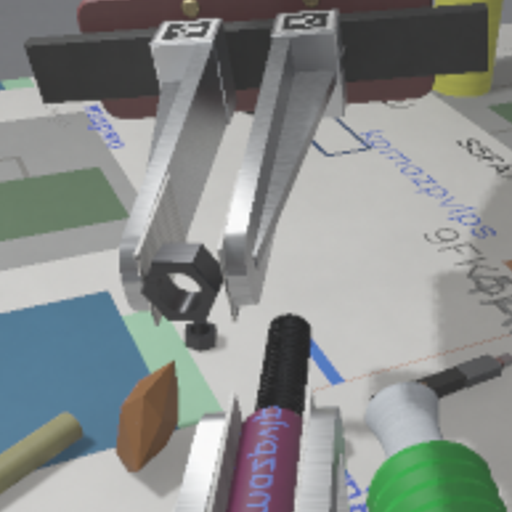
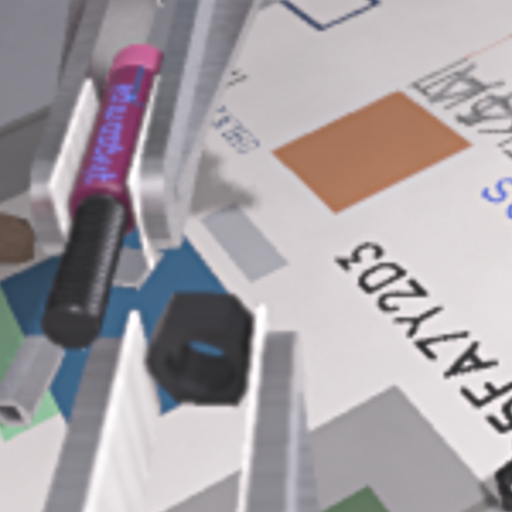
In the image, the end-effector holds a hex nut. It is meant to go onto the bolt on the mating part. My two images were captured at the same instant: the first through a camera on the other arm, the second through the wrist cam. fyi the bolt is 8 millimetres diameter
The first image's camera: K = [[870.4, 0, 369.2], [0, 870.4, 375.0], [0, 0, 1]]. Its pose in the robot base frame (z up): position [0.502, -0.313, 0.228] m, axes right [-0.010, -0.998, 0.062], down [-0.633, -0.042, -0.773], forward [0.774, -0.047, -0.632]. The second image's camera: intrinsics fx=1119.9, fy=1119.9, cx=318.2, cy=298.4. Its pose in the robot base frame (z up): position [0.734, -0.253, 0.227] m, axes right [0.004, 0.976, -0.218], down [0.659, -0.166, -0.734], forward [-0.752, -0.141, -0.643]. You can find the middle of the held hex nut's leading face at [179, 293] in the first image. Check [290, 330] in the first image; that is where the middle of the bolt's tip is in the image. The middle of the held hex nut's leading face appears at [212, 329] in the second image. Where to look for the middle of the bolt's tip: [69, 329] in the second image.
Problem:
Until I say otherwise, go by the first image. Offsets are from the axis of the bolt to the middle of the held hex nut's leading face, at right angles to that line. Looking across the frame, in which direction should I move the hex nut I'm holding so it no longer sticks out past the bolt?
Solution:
To the right.
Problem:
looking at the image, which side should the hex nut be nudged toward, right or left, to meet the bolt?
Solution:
right
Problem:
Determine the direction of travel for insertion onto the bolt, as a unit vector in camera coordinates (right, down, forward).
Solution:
[-0.01, 0.64, -0.77]
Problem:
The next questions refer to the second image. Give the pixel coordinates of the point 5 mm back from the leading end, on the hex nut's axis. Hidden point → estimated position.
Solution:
[203, 358]
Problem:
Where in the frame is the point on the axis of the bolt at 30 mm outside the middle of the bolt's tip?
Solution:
[18, 511]
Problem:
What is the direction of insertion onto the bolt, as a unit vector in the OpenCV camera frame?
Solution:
[0.02, -0.65, 0.76]
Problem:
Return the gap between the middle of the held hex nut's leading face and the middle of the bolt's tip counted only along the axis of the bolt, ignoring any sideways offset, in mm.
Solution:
6.6
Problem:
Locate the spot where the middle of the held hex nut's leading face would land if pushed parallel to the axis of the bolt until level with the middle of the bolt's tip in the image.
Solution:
[216, 295]
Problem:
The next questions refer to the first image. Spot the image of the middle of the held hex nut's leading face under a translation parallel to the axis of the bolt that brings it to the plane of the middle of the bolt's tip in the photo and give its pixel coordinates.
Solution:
[172, 314]
